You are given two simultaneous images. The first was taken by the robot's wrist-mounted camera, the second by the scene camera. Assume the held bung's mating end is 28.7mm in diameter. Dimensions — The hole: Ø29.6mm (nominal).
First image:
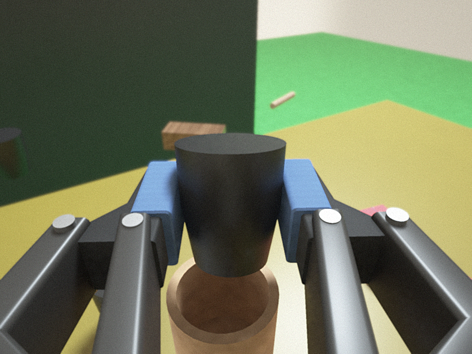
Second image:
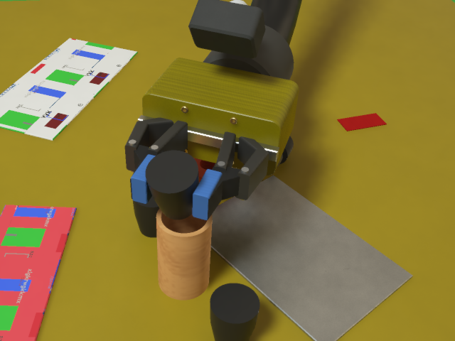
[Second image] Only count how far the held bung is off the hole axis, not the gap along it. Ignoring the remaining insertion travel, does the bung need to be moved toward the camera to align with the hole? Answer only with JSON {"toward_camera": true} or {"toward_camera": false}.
{"toward_camera": false}

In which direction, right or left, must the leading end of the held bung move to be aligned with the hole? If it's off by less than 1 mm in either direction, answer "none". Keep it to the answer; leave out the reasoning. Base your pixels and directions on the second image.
Right

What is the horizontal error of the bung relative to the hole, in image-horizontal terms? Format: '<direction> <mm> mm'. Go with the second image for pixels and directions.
left 4 mm

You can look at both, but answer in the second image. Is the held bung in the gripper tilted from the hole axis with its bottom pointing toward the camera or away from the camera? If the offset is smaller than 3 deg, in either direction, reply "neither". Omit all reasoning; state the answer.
Away

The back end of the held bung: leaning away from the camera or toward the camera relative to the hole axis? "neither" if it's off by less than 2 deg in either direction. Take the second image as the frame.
Toward

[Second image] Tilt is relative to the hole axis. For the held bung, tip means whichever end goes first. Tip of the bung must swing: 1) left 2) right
1
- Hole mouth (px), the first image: (222, 289)
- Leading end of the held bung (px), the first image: (231, 256)
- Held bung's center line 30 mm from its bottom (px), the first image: (230, 160)
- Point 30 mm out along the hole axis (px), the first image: (220, 216)
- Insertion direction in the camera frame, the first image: [0.01, 0.84, 0.54]
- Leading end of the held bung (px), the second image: (178, 204)
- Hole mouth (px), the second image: (184, 216)
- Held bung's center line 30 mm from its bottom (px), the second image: (172, 176)
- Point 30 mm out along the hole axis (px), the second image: (184, 180)
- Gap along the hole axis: 12 mm
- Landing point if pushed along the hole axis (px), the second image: (178, 218)
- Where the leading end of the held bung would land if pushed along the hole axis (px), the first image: (231, 282)

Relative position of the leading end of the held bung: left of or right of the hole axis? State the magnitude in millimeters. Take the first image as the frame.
Right, 3 mm

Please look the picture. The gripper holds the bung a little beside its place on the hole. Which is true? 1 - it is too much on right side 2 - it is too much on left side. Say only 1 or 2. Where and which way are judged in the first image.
1

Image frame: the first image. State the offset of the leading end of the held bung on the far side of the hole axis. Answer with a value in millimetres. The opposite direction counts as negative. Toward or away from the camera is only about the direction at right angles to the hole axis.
+3

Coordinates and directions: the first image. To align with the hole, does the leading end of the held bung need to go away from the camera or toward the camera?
Toward
